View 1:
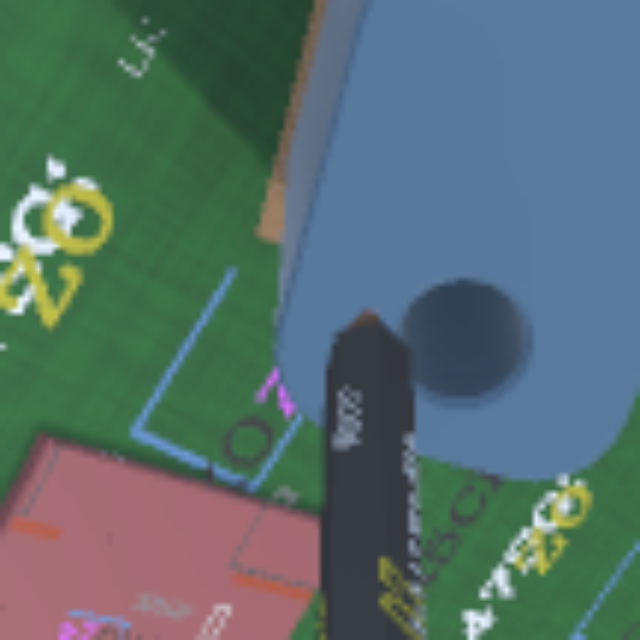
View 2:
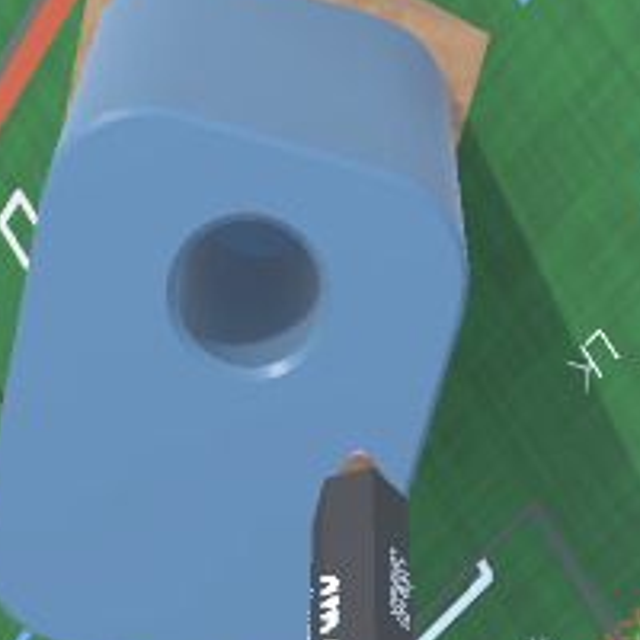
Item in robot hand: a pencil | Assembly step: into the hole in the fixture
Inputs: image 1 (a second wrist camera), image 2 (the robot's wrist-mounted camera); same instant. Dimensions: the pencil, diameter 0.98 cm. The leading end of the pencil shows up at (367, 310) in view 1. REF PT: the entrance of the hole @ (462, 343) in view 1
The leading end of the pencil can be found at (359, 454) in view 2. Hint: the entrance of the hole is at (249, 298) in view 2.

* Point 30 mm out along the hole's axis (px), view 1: (472, 453)
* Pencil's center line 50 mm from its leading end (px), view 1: (369, 515)
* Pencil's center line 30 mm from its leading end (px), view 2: (360, 583)
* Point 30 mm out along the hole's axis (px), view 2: (238, 405)
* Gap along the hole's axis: 15.6 mm
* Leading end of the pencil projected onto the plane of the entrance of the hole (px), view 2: (359, 398)
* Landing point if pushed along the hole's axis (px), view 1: (367, 258)
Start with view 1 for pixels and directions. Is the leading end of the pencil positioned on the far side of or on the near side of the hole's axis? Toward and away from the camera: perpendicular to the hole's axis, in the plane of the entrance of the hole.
Near side
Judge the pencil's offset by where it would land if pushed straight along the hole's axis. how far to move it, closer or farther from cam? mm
farther, 11.5 mm
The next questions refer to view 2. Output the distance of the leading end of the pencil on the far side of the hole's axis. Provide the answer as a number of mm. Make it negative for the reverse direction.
10.1
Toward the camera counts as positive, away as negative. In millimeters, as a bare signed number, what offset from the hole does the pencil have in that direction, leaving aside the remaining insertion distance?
-10.1
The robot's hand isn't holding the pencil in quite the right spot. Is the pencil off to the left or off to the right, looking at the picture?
It's off to the right.
